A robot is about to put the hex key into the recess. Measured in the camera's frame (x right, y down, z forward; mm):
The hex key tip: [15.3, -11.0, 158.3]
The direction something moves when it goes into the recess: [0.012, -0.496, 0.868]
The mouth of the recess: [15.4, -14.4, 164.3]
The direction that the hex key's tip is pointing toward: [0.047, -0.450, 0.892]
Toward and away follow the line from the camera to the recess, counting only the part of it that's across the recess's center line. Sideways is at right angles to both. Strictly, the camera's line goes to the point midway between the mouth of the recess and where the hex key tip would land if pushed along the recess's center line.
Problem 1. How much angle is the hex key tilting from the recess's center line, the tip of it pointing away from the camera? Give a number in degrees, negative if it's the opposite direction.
3
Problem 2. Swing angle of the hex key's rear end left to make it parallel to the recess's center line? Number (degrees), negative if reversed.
-1
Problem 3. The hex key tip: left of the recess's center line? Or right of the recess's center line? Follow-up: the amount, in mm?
0.0 mm
